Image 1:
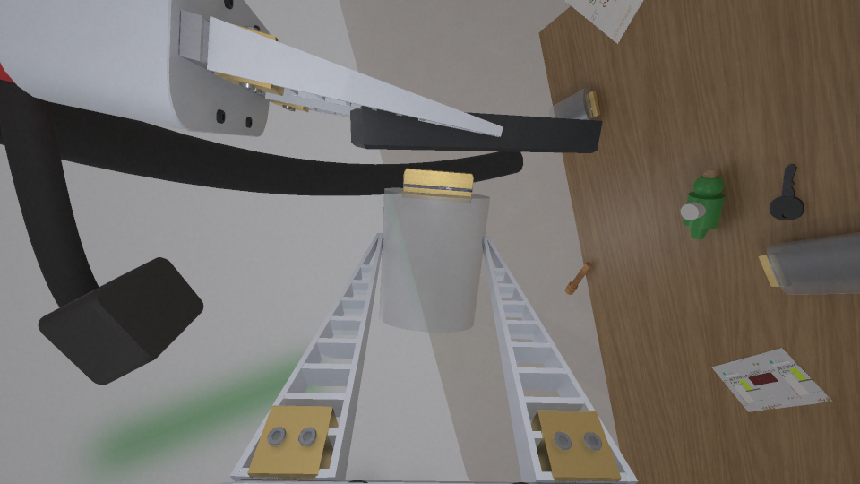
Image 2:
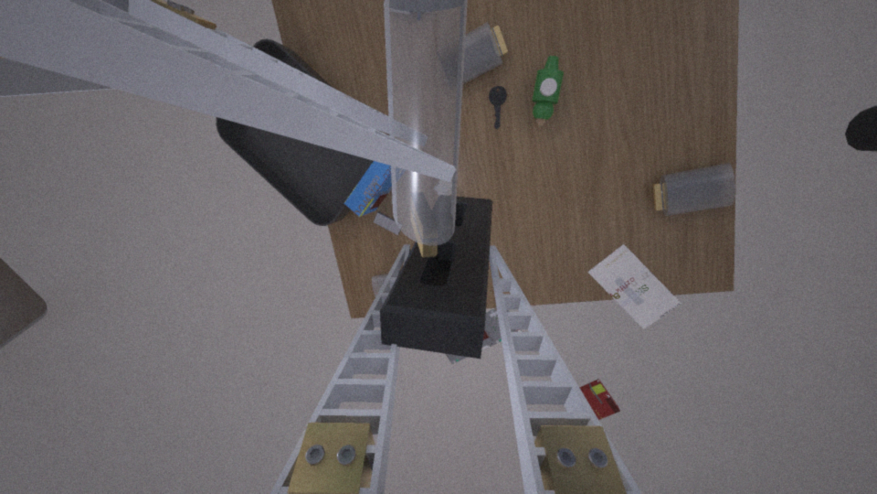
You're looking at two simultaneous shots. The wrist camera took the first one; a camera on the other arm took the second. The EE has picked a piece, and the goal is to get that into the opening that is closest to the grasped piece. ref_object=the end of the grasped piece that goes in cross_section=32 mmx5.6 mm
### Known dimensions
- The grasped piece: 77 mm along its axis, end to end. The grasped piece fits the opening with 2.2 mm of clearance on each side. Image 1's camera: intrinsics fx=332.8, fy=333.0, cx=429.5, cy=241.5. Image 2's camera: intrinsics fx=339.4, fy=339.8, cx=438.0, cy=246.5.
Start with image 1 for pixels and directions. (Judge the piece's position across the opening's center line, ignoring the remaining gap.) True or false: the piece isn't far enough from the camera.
True

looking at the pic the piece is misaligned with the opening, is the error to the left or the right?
to the right

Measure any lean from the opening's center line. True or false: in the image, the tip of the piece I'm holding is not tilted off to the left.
True

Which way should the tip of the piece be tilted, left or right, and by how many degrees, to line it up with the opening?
Left, 3 degrees
